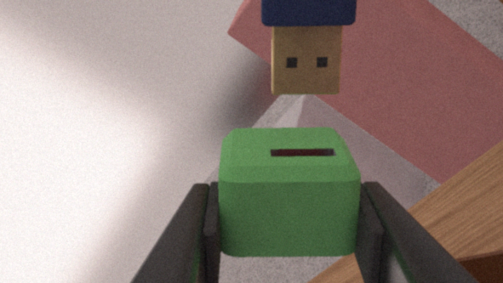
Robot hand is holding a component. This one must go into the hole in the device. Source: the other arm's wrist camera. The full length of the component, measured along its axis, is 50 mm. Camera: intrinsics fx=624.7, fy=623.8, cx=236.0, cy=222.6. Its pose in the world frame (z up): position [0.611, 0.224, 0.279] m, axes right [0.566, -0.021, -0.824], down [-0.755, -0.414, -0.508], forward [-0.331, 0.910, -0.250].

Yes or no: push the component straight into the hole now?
Yes. It's lined up and straight, so push it straight in.
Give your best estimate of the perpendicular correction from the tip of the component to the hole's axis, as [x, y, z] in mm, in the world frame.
[0.0, 0.0, 0.1]
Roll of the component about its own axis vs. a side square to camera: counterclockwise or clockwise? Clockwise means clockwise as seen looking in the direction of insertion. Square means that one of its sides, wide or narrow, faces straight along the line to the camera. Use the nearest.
counterclockwise
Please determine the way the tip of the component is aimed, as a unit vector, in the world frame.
[-0.81, 0.00, -0.58]
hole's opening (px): (302, 152)
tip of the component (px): (304, 92)
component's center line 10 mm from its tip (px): (306, 35)
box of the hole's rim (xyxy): [269, 148, 336, 156]
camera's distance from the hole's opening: 12.0 cm
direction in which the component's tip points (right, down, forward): [0.02, 0.91, 0.41]
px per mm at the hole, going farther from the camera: 1.6
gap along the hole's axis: 0.0115 m
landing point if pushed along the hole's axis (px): (303, 152)
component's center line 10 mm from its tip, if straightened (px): (306, 35)
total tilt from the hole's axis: 0°
